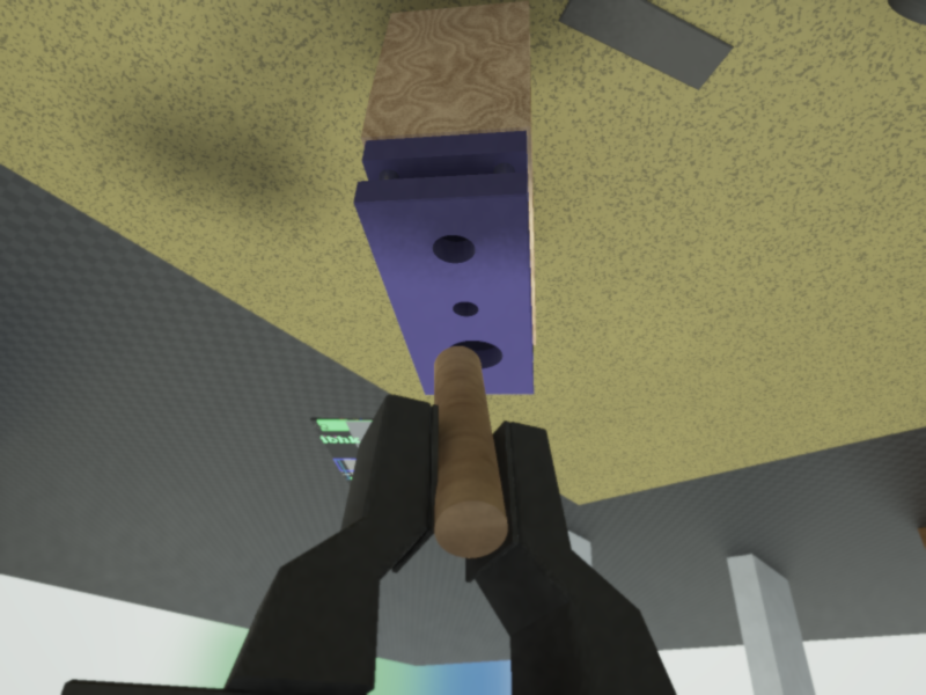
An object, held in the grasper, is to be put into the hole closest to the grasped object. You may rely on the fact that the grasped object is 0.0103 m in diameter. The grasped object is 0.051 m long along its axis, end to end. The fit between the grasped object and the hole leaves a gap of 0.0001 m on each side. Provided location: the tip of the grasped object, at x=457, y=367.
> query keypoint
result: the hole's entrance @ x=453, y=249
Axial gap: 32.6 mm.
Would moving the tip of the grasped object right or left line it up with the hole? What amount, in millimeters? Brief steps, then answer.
Leading end at x=457, y=367, hole at x=453, y=249
Gap along the axis ≈ 32.6 mm
Pushed straight in, it lands at x=464, y=251
Its miss has a component of 11.0 px right
Scale that way ≈ 4.08 px/mm
Offset = 11.0 / 4.08 = 2.7 mm
So: Left, 2.7 mm
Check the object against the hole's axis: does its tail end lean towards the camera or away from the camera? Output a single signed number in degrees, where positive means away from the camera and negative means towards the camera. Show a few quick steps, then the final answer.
If it were straight, the object would be seen about 61° from end-on
It's seen about 27° from end-on
Its tail end leans 61 - 27 = 34° towards the camera, so its leading end points away from the camera
So: -34
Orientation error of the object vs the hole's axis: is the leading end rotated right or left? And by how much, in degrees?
Left, 3°
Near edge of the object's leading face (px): x=458, y=346
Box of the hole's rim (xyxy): [432, 234, 475, 263]
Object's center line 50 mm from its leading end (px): x=470, y=527
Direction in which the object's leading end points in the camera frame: [-0.05, -0.42, 0.91]
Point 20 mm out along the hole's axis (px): x=448, y=317
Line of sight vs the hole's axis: 49°
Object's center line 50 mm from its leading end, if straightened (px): x=441, y=618
